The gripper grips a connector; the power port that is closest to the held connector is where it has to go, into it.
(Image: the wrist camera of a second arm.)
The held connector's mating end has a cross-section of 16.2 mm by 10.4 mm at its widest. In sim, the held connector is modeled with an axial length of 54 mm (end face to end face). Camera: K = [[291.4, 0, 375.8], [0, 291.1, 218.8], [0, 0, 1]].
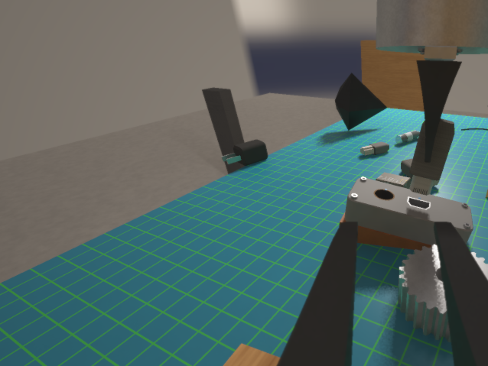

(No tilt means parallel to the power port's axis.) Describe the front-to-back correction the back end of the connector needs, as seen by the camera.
Leaning toward the camera
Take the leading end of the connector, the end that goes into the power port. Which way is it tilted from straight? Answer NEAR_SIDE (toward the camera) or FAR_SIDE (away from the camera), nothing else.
NEAR_SIDE
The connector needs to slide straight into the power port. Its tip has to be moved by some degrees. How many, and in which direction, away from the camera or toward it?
6 degrees, away from the camera.
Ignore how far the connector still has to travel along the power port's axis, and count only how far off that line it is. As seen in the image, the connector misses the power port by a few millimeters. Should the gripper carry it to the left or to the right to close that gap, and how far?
To the right, 2.1 mm
